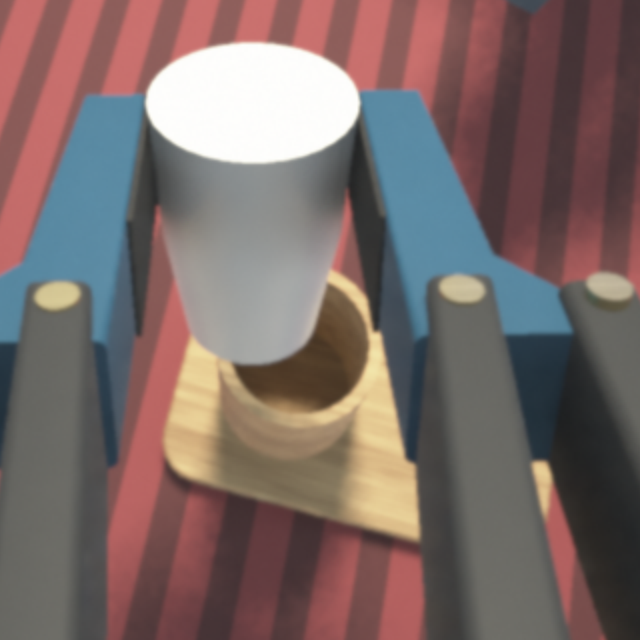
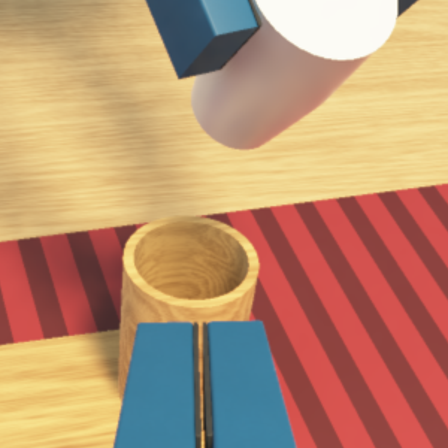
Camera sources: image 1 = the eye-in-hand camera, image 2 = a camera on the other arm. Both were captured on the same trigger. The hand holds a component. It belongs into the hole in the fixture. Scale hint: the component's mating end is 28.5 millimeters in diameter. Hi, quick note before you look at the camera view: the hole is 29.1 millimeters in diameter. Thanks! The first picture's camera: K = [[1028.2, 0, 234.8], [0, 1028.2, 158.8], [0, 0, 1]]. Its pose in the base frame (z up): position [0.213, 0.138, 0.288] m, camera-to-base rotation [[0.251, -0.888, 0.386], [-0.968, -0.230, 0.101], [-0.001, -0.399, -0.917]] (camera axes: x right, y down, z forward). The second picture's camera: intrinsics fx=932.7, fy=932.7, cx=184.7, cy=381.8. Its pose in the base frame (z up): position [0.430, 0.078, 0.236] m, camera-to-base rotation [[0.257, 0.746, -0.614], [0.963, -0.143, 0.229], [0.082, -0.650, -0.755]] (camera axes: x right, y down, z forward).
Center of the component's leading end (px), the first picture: [251, 315]
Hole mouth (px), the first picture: [298, 342]
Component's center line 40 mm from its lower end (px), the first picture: [252, 121]
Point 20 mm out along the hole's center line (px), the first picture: [304, 317]
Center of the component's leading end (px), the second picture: [236, 106]
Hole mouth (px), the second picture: [191, 259]
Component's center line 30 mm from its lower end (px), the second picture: [292, 29]
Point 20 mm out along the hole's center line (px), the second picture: [198, 195]
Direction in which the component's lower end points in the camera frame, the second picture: [-0.32, 0.23, 0.92]
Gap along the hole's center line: 39 mm
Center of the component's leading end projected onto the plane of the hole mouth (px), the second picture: [217, 237]
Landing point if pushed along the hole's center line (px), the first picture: [248, 364]

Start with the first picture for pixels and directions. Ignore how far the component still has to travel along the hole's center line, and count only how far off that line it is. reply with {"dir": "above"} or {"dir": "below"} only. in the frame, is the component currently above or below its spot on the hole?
{"dir": "below"}

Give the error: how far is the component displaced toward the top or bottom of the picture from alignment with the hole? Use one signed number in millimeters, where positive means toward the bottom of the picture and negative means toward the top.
+5 mm

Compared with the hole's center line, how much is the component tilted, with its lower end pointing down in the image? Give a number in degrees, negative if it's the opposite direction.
29

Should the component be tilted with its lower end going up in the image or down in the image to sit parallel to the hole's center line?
Up

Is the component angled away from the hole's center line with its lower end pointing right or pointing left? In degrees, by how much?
0°

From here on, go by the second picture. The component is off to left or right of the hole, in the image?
Right
